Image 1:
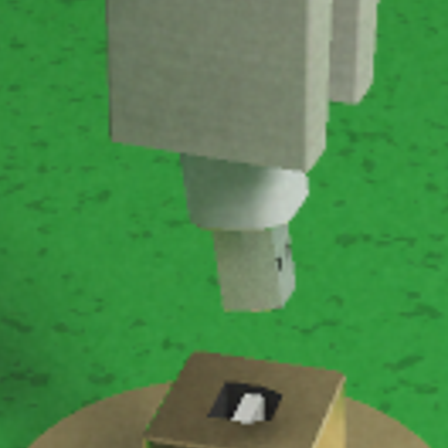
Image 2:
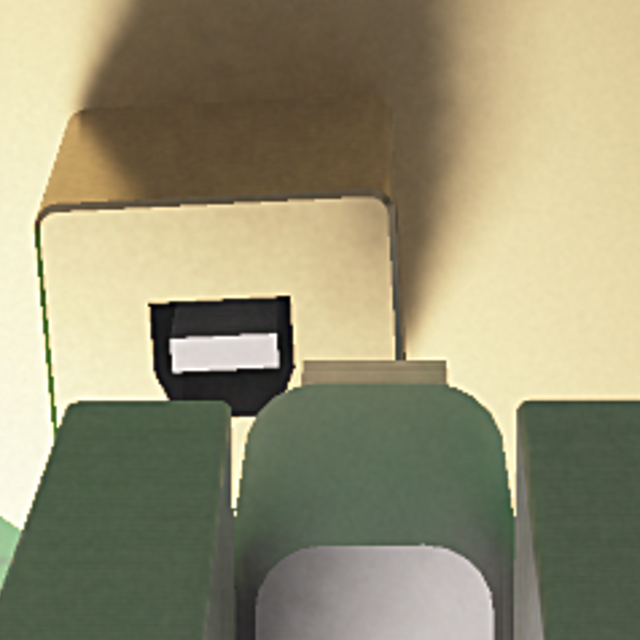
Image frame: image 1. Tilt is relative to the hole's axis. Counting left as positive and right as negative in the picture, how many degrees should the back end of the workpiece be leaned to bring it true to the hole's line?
-8°
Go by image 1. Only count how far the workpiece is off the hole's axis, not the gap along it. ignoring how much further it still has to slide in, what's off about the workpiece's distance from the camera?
it's too far
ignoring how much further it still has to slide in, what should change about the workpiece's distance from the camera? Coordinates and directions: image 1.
make it closer
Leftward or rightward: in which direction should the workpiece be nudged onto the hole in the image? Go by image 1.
Leftward
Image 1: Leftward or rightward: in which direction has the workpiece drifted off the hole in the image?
Rightward
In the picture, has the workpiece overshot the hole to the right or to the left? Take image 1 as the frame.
It has overshot to the right.
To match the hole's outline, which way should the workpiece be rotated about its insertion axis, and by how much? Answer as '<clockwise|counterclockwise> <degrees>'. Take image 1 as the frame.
counterclockwise 3
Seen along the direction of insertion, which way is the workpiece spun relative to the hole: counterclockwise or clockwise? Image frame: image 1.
It's spun clockwise.
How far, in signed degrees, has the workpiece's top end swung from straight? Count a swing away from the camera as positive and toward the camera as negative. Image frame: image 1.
+2°
